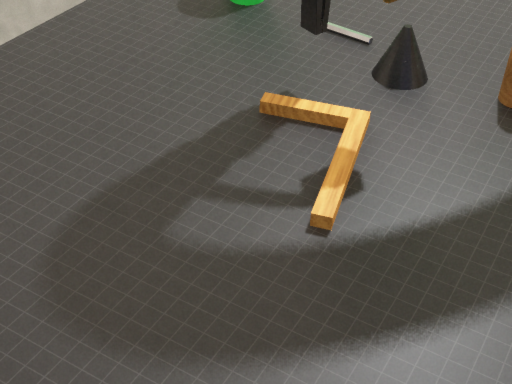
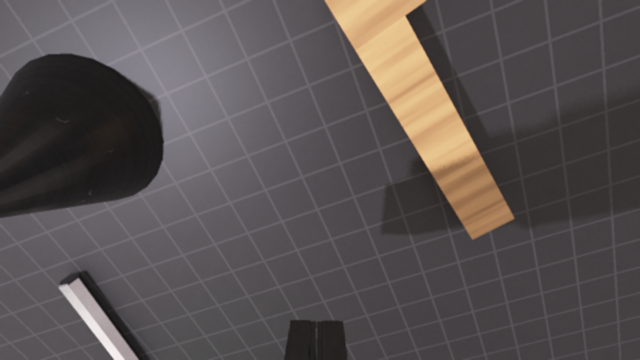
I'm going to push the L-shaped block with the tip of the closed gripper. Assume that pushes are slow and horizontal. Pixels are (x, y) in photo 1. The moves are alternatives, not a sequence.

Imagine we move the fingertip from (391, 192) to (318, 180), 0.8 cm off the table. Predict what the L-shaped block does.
It slides, and turns clockwise by about 20° (seen from above).

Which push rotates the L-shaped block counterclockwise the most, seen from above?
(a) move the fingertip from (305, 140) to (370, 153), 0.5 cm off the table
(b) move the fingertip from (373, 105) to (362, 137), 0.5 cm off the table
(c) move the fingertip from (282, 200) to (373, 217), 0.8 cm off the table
(c)

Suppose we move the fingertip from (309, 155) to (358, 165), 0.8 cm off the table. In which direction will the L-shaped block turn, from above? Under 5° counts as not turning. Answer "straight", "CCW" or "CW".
CCW

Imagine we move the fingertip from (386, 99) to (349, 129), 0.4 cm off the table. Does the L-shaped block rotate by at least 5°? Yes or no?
No

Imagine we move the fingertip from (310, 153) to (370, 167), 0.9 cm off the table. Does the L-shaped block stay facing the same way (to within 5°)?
No.

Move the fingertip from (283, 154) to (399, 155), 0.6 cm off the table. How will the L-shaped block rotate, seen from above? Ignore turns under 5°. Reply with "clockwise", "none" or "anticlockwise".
anticlockwise

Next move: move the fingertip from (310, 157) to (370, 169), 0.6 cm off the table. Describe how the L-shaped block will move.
It slides, and turns counterclockwise by about 25° (seen from above).

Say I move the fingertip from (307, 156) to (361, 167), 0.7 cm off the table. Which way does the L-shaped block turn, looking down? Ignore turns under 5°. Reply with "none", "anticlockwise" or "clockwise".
anticlockwise

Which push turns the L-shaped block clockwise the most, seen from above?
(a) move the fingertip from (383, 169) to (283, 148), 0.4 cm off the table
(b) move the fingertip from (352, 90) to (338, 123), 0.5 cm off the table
(a)
